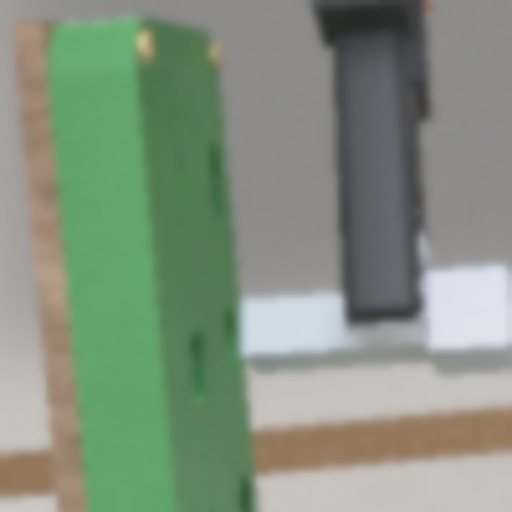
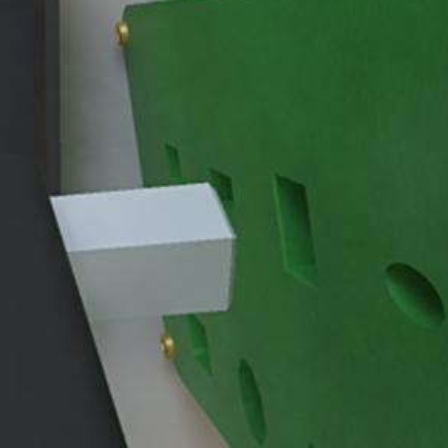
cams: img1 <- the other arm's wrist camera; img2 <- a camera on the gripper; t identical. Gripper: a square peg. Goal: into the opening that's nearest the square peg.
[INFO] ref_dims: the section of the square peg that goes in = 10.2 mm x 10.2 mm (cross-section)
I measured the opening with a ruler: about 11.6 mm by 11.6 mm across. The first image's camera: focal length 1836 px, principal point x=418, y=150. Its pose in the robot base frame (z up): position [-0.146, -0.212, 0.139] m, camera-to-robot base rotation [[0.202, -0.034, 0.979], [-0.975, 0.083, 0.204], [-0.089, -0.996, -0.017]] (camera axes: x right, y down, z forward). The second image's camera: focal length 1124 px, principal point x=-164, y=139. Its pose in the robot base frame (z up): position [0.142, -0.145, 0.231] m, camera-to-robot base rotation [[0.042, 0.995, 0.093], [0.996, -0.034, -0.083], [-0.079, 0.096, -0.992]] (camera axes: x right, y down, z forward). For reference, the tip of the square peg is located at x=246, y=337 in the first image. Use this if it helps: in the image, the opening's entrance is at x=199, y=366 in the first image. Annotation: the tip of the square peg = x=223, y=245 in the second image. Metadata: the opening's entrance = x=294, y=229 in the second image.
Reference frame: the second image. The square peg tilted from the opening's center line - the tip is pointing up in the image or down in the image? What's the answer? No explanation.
down
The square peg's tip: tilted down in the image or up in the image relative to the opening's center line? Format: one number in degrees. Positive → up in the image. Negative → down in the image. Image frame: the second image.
-3.5
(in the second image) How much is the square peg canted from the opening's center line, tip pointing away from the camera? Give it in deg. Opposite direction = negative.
0.6
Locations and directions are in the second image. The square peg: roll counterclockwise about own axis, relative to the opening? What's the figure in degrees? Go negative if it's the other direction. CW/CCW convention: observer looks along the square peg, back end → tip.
-27.1
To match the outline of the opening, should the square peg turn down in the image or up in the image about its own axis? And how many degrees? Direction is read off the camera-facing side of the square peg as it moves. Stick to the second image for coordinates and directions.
27.1° up
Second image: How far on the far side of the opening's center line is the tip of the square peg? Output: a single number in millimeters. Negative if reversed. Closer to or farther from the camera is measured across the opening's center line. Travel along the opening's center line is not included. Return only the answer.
-4.4
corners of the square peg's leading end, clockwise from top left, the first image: x=241, y=305, x=253, y=322, x=252, y=369, x=239, y=353
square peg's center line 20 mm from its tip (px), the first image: x=356, y=330
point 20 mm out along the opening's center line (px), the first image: x=309, y=357
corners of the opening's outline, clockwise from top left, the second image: x=272, y=174, x=304, y=187, x=318, y=289, x=285, y=267
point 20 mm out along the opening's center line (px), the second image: x=120, y=255
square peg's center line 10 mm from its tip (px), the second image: x=133, y=252
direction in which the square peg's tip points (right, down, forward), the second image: [0.99, -0.10, -0.09]
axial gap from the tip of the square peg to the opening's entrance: 9.2 mm
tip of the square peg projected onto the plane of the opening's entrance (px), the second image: x=306, y=233
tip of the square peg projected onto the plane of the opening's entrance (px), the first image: x=196, y=341
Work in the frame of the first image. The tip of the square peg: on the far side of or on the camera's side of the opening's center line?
camera's side
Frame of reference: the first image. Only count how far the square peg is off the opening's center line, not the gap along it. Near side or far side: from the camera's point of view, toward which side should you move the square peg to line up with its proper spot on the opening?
Far side
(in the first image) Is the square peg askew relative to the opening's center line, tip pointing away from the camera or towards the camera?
away
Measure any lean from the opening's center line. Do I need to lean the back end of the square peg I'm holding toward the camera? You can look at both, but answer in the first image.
No.
